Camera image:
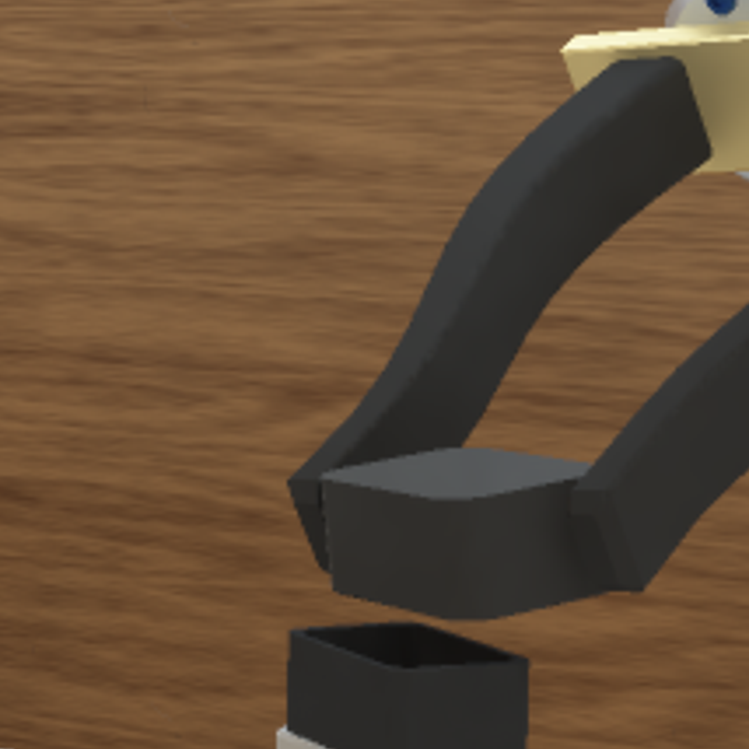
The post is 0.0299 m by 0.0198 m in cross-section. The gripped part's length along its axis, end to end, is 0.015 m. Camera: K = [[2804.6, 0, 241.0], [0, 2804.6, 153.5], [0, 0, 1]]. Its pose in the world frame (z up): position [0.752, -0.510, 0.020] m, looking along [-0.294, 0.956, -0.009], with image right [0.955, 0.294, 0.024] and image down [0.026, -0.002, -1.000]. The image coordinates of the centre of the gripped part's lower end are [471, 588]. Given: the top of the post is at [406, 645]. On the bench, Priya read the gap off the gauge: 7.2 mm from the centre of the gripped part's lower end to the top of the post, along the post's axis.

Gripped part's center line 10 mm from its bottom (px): [463, 509]
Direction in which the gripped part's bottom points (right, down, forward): [0.10, 0.99, 0.05]
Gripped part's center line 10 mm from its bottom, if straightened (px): [473, 508]
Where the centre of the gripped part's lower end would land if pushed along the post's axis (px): [470, 646]
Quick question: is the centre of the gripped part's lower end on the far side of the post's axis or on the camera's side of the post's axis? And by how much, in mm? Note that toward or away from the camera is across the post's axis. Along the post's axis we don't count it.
Can't tell exactly from this view: probably between 5 mm to the camera's side and 5 mm to the far side. A closer look or another angle would help.
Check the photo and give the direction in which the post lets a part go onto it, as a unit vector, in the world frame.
[0.00, 0.00, -1.00]
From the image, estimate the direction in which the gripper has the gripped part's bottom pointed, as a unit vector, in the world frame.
[0.11, 0.07, -0.99]
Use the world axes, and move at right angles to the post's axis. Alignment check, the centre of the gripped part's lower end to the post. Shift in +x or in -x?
-x
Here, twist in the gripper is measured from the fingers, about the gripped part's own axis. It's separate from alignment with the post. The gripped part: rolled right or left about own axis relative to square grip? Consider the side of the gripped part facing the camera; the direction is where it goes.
Left
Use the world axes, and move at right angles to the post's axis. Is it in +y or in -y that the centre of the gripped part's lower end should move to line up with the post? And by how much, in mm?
-y, 3 mm
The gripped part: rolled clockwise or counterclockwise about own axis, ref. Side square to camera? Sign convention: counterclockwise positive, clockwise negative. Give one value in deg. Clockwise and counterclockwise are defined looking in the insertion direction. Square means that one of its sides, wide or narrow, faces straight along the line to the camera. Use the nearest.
+33
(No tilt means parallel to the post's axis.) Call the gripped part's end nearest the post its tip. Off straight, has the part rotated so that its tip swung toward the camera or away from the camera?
Away from the camera
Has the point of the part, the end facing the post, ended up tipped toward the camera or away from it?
Away from it
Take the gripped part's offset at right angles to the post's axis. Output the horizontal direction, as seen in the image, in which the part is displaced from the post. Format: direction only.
right
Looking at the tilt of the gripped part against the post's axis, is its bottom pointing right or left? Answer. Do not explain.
Right
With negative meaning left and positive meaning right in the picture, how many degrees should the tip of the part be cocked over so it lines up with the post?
-7°
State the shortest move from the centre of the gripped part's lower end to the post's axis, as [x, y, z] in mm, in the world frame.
[-7.5, -2.6, 0.0]
